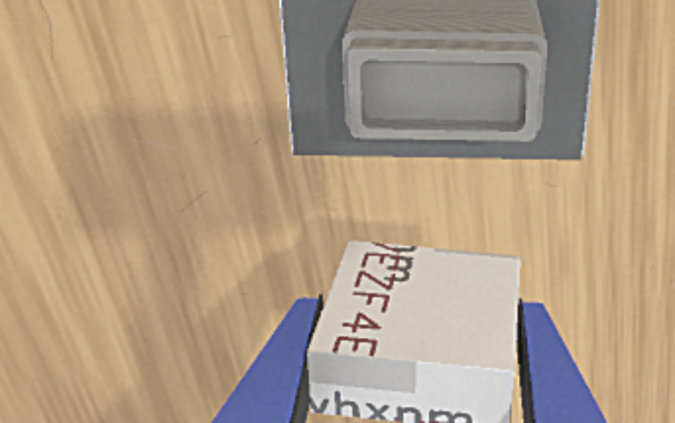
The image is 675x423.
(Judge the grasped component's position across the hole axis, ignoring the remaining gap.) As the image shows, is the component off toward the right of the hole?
No
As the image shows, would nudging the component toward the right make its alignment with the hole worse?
No
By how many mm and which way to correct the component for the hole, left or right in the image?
0.9 mm right
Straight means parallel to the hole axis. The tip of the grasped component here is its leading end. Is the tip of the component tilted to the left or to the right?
The tip is tilted to the right.
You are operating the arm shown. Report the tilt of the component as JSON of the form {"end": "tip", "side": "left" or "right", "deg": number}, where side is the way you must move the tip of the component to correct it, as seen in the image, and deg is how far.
{"end": "tip", "side": "left", "deg": 6}
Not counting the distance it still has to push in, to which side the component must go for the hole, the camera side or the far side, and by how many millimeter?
To the camera side, 25.7 mm.
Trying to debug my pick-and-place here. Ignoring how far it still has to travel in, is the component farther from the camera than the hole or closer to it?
Farther
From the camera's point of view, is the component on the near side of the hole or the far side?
The far side.
